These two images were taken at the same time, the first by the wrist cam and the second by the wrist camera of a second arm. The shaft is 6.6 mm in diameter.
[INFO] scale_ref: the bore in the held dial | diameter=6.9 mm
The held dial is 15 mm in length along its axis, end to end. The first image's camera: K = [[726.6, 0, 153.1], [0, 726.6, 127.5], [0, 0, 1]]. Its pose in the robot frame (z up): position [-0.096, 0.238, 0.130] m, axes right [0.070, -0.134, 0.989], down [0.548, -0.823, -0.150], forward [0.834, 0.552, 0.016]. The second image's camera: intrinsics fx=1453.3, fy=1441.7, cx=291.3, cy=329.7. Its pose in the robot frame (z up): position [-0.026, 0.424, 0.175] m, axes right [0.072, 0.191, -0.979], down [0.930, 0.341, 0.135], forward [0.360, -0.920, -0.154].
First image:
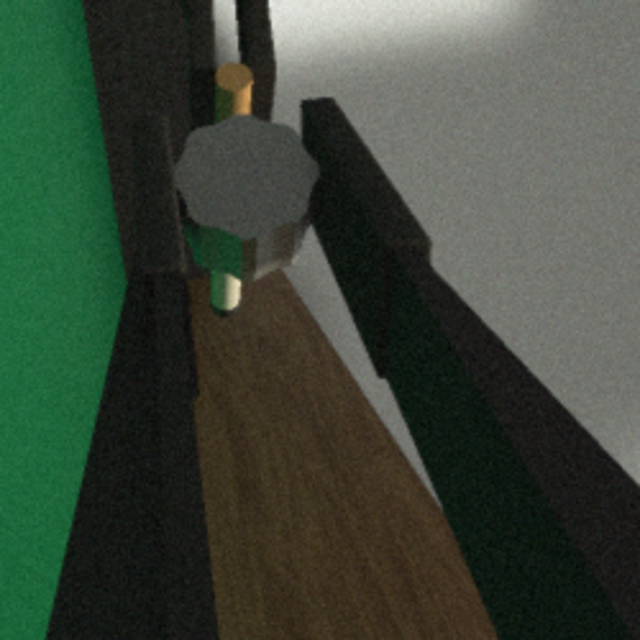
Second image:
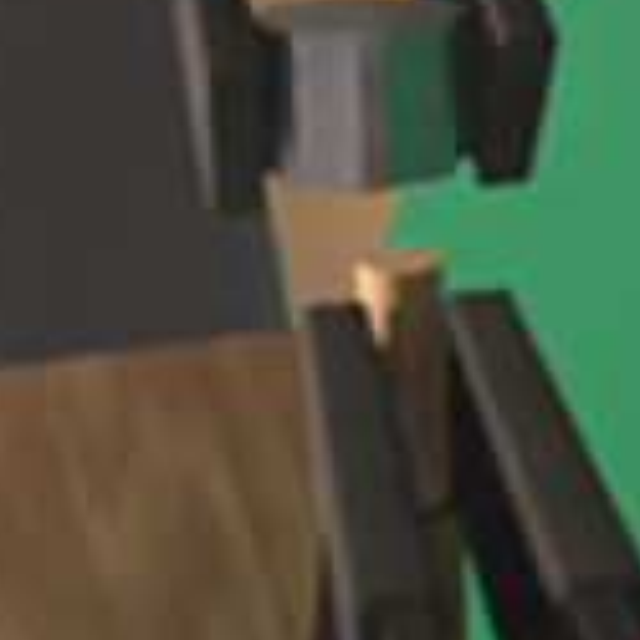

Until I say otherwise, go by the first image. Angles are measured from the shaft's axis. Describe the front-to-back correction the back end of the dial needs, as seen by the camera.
Leaning toward the camera

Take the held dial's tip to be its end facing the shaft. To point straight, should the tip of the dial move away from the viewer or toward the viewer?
away

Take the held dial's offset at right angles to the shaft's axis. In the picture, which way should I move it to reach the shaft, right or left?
left

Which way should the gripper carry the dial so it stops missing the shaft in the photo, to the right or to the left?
It should carry it to the left.

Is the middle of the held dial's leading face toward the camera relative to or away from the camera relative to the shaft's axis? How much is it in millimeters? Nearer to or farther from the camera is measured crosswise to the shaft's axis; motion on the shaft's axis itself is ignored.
toward, 29 mm

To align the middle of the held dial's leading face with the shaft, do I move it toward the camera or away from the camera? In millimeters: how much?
away, 29 mm
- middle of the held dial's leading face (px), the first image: (244, 220)
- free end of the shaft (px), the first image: (233, 76)
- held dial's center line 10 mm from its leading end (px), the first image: (244, 189)
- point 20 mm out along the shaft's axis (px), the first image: (236, 1)
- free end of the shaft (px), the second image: (400, 260)
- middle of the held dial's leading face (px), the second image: (362, 161)
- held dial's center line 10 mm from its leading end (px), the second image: (360, 61)
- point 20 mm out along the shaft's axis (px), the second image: (387, 8)
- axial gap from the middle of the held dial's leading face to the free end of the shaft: 1 mm
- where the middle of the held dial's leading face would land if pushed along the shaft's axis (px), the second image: (363, 167)
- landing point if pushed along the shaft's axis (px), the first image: (244, 222)

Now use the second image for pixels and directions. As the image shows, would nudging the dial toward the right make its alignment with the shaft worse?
No

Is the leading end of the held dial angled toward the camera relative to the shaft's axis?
no

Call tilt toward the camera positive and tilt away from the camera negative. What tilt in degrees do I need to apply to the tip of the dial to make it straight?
+2°
